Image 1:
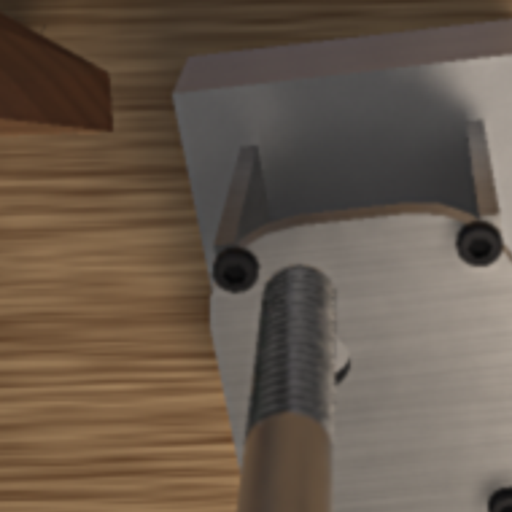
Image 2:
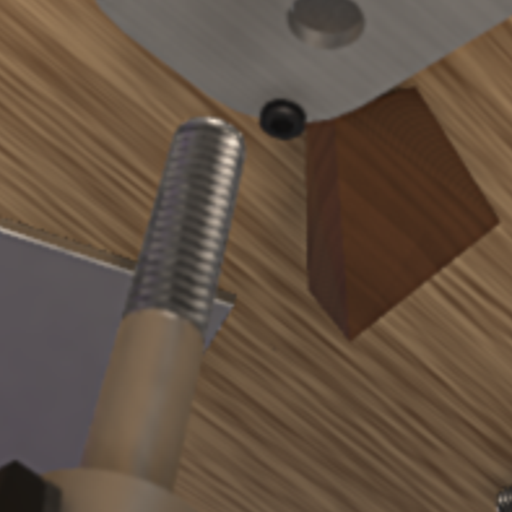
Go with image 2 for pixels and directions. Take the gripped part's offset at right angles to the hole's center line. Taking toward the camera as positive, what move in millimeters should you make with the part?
14.4 mm
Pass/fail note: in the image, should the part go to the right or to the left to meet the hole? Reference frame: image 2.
To the right
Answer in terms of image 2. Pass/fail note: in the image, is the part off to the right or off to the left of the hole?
Off to the left
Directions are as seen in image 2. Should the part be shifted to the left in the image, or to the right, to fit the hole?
It should be shifted to the right.
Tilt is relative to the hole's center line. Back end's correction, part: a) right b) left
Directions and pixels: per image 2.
a
